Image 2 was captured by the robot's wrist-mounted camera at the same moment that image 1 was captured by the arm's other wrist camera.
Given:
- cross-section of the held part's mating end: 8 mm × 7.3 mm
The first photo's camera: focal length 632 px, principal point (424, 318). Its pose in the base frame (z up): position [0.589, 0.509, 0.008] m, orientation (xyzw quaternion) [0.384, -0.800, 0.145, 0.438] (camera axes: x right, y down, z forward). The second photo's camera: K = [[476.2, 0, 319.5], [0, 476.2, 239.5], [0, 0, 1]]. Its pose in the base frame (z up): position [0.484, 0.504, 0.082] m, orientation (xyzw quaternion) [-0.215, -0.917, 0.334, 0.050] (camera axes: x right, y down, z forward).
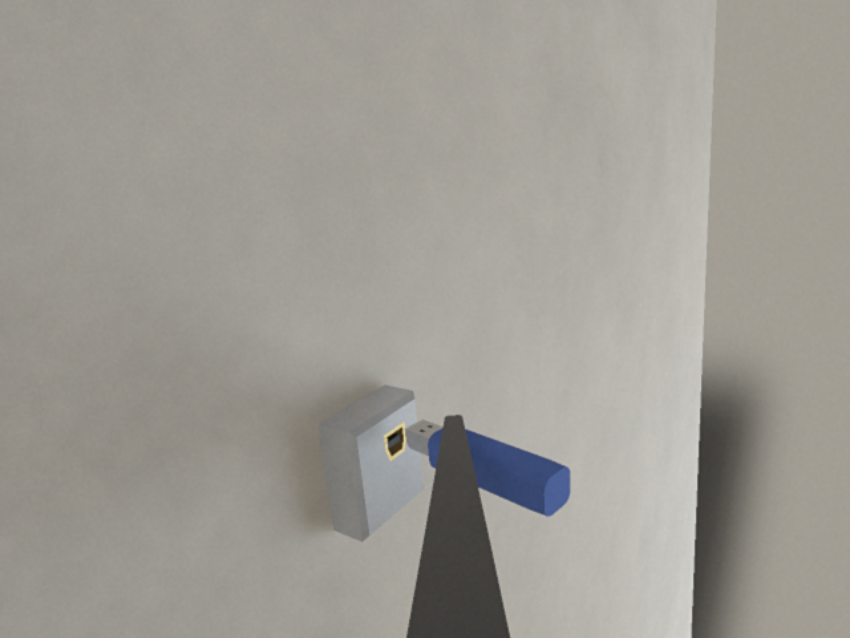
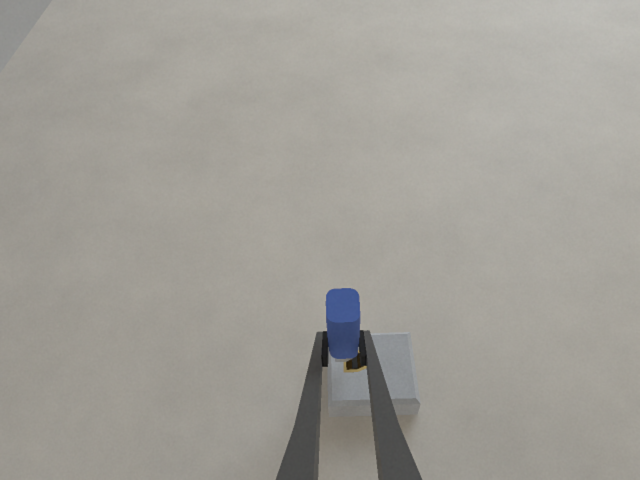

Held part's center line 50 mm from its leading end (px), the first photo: (547, 487)
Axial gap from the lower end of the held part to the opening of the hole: 8.0 mm
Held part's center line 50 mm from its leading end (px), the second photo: (342, 308)
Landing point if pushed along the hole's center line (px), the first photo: (394, 429)
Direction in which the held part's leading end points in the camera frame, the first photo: [-0.71, -0.15, 0.69]
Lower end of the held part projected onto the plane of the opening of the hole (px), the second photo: (343, 360)
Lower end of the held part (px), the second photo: (343, 352)
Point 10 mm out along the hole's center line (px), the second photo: (354, 350)
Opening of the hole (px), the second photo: (354, 360)
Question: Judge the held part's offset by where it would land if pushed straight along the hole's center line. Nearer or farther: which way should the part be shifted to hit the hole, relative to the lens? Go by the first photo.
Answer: Farther
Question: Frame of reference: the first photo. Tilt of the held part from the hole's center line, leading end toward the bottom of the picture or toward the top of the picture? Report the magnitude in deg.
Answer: Up, 5°
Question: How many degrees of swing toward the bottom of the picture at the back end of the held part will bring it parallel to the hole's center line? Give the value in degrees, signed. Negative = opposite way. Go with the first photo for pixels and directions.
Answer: -5
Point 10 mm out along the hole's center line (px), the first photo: (420, 449)
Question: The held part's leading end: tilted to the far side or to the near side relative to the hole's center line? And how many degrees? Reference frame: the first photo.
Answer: Far side, 8°
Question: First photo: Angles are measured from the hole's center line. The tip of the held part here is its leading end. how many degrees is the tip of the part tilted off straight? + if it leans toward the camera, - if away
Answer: -8°
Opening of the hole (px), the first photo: (395, 442)
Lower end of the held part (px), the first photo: (414, 434)
